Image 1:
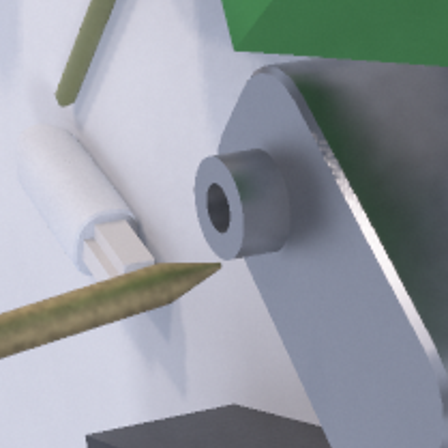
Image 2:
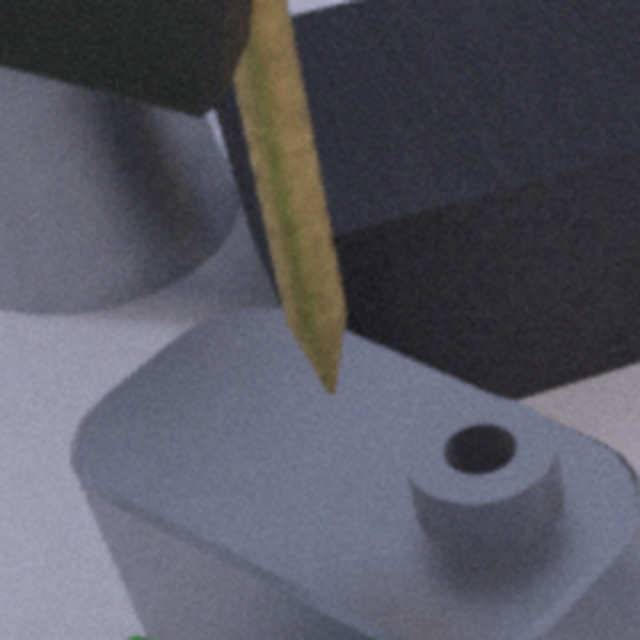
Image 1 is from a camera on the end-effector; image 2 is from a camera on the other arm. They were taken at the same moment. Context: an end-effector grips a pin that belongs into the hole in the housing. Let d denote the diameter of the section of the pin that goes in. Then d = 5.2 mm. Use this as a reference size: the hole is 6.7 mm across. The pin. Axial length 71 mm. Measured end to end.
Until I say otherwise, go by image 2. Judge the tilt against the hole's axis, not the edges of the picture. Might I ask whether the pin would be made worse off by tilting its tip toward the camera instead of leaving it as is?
Yes

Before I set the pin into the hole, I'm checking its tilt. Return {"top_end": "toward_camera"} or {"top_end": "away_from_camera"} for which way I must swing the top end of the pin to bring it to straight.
{"top_end": "toward_camera"}

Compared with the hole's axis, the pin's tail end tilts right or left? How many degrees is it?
right, 3°

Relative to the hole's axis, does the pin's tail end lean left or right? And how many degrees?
right, 3°

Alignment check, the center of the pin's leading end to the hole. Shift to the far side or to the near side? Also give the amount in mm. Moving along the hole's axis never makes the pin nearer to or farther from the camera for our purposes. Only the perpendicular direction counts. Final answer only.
near side, 5 mm

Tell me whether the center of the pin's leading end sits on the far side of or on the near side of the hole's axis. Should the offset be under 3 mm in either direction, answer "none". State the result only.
far side
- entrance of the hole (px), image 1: [218, 208]
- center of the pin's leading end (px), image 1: [220, 265]
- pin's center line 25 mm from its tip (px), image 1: [34, 325]
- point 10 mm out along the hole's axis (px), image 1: [148, 220]
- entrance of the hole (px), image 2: [480, 449]
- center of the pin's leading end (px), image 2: [331, 392]
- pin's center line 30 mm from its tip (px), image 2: [266, 70]
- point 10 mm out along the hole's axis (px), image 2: [463, 365]
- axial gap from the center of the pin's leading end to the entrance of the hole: 6 mm
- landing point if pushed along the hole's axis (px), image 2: [345, 441]
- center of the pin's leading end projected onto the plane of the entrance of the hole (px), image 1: [264, 257]
